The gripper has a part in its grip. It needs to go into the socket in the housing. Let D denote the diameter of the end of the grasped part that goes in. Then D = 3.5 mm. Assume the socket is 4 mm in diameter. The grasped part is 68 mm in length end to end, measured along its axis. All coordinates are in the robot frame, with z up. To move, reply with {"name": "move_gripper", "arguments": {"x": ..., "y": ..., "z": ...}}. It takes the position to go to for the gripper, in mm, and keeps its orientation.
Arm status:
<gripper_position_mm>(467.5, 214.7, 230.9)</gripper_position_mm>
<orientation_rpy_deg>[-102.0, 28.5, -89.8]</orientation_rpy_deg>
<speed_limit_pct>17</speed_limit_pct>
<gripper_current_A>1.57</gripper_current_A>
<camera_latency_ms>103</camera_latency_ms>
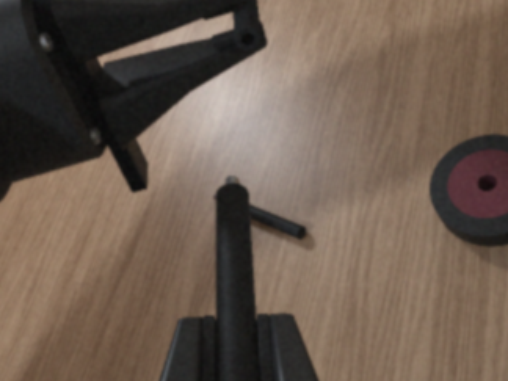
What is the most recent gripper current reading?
1.57 A
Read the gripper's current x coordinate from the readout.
467.5
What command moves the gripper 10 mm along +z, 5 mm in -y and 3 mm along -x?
{"name": "move_gripper", "arguments": {"x": 464.5, "y": 209.7, "z": 240.9}}
